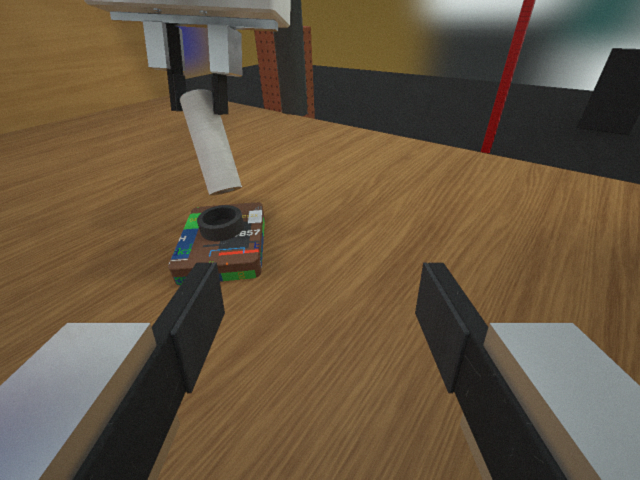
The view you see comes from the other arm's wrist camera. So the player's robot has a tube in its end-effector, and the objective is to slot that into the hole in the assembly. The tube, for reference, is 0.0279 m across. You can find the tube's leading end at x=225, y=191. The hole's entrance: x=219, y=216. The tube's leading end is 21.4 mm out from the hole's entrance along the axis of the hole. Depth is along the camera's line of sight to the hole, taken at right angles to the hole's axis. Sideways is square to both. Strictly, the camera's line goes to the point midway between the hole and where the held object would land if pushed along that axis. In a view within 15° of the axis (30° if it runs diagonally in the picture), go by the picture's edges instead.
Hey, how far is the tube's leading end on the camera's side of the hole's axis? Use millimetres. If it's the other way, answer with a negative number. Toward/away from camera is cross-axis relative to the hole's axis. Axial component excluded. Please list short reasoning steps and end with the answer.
Tip at x=225, y=191, hole at x=219, y=216
Gap along the axis ≈ 21.4 mm
Pushed straight in, it lands at x=230, y=212
Its miss has a component of 1.2 px farther from the camera
Scale that way ≈ 0.57 px/mm
Offset = 1.2 / 0.57 = 2.1 mm
=> -2.1
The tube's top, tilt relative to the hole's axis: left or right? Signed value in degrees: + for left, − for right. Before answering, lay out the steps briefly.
Tip at x=225, y=191
50 mm back along its center line: x=208, y=133
If it were straight, that would be at x=212, y=132
The difference has a component of 3.4 px left
At about 1.29 px/mm, that's 3.4 / 1.29 = 2.6 mm
Its top leans asin(2.6 / 50) = 3° that way, so its tip points right
=> +3
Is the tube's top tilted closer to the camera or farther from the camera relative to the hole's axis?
farther
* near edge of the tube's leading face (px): x=224, y=188
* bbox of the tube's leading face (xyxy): [209, 186, 241, 195]
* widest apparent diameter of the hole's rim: 34 px
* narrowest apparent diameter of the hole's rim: 17 px
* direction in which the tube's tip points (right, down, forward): [0.27, 0.96, 0.09]
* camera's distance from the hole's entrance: 29.5 cm
